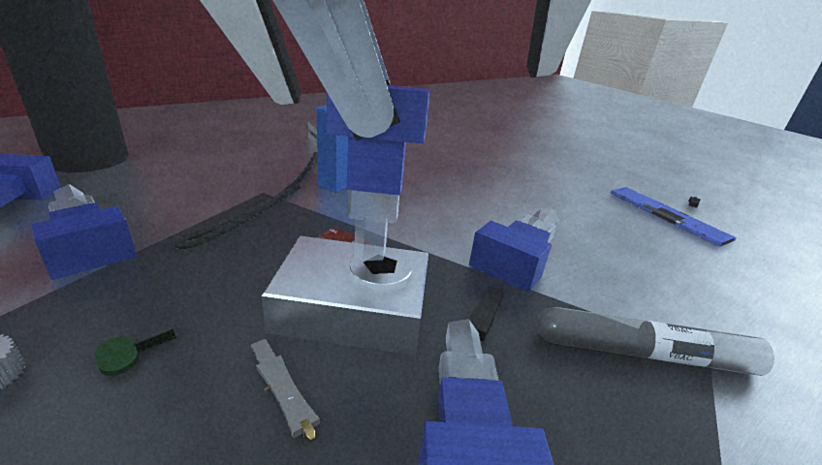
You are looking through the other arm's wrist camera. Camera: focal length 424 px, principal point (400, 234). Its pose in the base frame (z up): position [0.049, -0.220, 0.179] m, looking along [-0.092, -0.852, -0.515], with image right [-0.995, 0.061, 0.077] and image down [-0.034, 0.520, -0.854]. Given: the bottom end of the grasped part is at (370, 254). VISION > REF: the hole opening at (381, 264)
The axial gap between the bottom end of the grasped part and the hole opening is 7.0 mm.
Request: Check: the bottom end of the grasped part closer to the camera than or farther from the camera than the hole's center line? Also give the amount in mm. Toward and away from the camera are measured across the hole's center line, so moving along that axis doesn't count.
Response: Closer, 1 mm
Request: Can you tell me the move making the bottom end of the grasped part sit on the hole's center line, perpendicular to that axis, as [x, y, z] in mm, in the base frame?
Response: [-6.4, -0.4, 0.0]
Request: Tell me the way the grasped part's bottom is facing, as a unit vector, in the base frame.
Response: [0.02, 0.16, -0.99]
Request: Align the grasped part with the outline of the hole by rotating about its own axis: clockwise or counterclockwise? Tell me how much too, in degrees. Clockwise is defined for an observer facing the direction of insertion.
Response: Clockwise, 1.2°
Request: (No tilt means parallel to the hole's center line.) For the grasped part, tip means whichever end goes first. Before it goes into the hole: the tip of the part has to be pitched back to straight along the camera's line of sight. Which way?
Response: Away from the lens
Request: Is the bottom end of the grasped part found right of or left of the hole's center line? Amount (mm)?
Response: Left, 6 mm
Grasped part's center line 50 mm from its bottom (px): (376, 169)
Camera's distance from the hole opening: 24.9 cm
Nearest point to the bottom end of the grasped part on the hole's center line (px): (381, 254)
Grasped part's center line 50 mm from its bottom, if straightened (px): (374, 174)
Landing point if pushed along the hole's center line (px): (370, 264)
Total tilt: 9.3°
